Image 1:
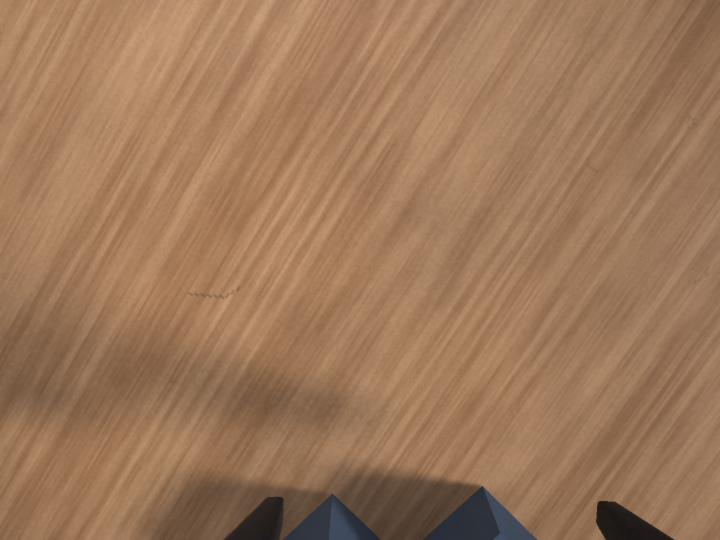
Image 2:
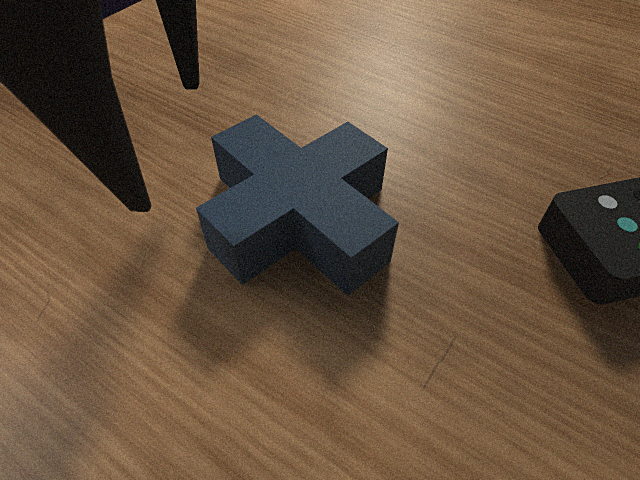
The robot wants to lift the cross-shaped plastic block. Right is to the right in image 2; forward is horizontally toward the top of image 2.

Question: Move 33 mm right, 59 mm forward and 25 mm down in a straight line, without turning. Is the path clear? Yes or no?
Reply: No
